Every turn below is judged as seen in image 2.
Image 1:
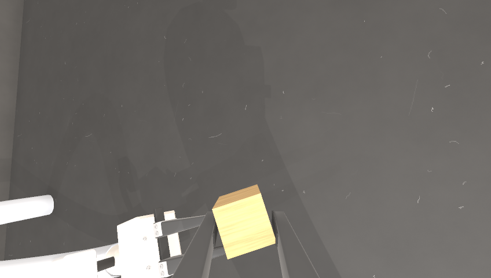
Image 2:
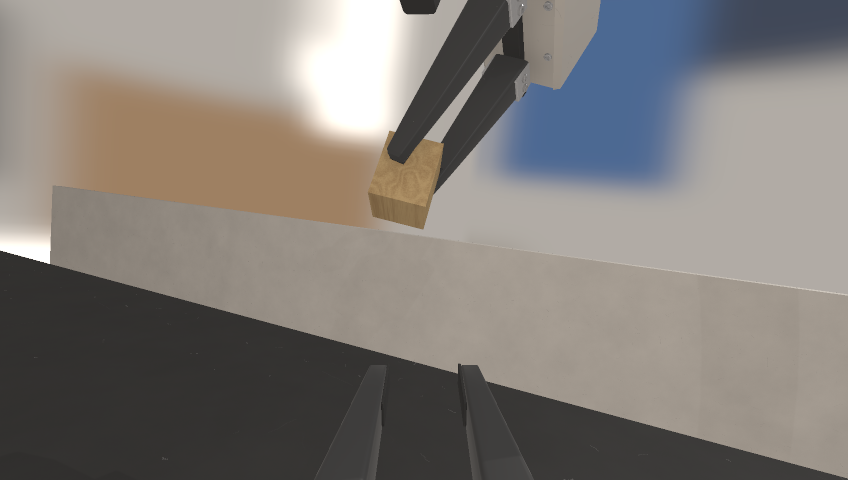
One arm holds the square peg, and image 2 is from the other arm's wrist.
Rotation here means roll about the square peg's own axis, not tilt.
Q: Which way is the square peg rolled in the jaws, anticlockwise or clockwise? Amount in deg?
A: 18° clockwise
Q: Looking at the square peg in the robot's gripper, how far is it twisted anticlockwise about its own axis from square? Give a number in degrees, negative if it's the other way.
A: -18
